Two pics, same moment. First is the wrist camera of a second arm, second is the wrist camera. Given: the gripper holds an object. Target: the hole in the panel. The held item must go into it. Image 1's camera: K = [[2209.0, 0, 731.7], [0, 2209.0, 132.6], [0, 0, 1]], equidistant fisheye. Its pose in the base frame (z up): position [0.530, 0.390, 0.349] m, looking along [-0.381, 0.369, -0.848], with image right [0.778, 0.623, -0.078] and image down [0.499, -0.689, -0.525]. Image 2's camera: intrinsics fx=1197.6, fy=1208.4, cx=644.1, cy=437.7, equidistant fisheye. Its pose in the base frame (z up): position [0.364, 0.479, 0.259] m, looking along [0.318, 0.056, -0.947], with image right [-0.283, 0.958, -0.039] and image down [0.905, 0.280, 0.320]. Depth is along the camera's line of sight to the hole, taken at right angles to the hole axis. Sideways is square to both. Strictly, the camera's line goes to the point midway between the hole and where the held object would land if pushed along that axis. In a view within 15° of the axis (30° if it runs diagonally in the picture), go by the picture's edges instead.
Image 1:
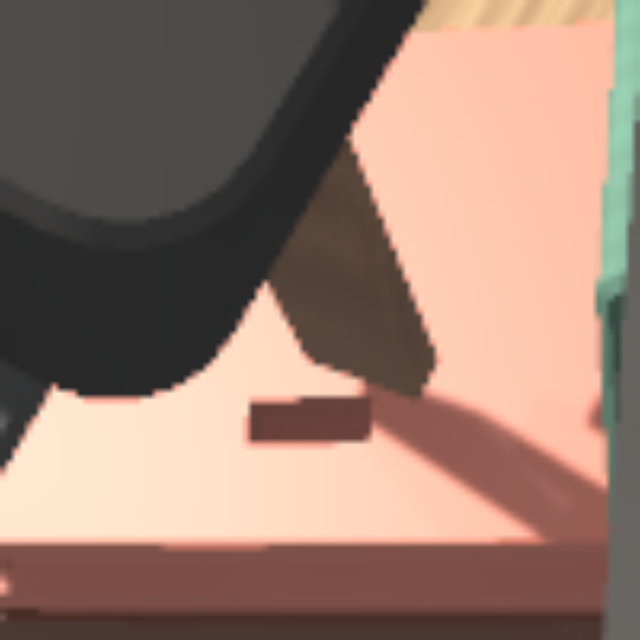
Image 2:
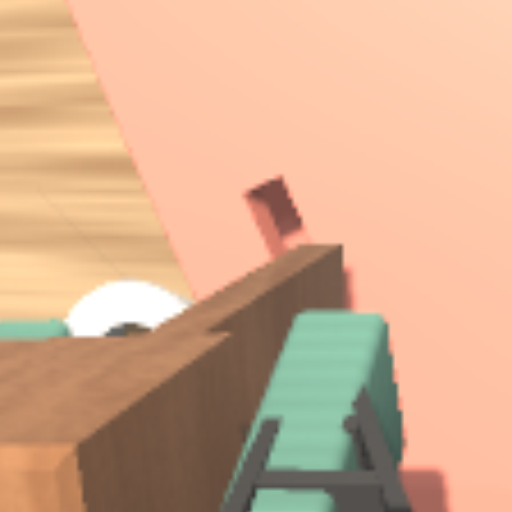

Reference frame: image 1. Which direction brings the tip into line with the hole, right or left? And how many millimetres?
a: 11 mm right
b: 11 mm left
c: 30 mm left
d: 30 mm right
b

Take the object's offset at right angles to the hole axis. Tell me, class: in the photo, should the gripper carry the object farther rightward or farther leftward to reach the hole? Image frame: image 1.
It should carry it farther leftward.

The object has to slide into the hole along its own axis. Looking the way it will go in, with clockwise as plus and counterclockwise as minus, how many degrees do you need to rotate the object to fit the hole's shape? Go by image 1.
-22°

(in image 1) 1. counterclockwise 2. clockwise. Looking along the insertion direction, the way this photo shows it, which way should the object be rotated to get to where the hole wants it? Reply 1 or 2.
1

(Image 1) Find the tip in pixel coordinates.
[372, 360]

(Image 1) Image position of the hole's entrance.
[308, 420]

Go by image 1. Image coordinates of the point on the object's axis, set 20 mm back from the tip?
[334, 278]

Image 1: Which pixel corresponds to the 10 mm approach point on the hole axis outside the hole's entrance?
[288, 386]

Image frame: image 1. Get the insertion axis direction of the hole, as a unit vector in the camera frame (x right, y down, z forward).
[0.08, 0.52, 0.85]

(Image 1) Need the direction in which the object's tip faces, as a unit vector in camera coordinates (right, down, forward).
[0.08, 0.56, 0.82]

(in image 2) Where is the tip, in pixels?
[323, 304]

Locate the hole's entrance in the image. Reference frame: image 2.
[286, 238]

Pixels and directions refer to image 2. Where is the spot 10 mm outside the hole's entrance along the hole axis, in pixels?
[261, 251]

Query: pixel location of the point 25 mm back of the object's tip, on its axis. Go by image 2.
[266, 350]

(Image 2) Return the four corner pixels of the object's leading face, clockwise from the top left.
[298, 244], [342, 243], [349, 363], [306, 364]

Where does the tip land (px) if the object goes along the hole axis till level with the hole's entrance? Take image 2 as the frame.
[341, 291]

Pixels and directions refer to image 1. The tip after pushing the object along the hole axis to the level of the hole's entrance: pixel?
[386, 389]

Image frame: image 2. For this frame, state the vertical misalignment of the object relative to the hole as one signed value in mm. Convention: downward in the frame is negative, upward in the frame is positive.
-10 mm

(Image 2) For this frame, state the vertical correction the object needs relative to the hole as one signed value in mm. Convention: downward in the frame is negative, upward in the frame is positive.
+10 mm
